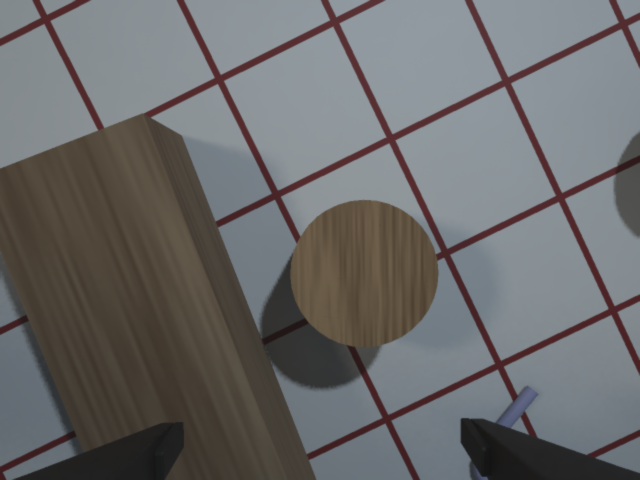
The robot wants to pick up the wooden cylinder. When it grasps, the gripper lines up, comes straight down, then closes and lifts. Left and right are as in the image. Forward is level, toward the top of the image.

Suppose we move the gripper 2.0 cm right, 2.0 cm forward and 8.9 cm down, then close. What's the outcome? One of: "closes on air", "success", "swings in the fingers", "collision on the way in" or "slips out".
success
